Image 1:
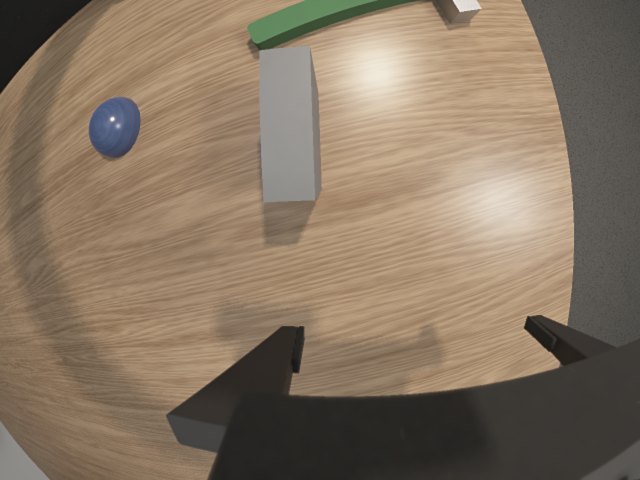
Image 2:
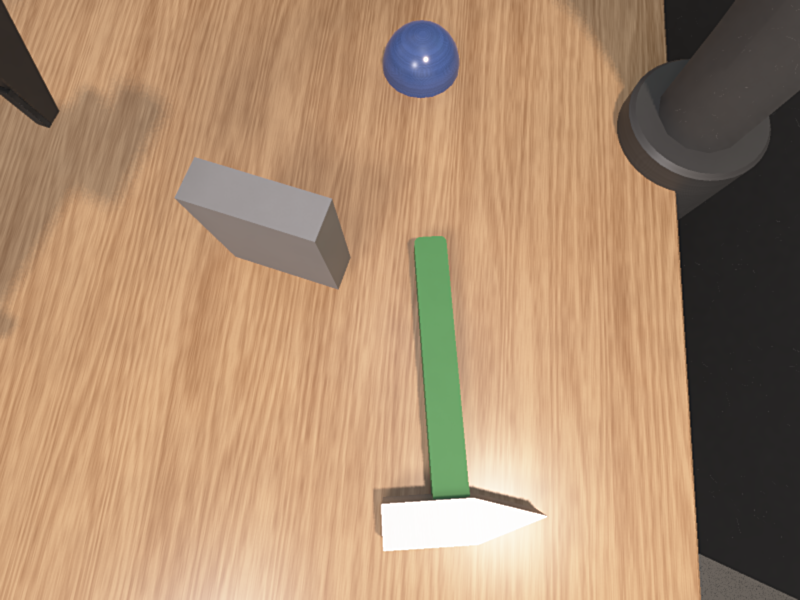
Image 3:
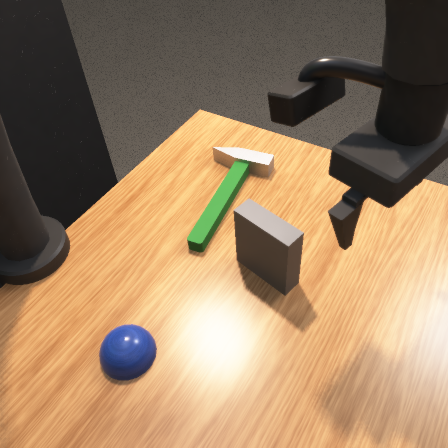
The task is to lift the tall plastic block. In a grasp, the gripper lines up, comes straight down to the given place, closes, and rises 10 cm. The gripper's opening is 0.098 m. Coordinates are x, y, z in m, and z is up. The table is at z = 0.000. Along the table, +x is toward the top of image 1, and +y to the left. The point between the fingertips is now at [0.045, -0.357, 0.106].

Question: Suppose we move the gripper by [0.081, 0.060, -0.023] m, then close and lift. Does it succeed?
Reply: No.

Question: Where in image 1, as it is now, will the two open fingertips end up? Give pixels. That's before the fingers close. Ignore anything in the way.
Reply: [175, 132] and [399, 124]

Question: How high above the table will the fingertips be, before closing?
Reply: 0.083 m

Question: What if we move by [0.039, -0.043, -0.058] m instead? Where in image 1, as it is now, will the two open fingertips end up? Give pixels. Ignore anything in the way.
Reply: [392, 212] and [533, 218]

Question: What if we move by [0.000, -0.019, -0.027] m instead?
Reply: [350, 302] and [523, 295]

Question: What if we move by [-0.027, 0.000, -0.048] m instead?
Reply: [313, 328] and [471, 323]
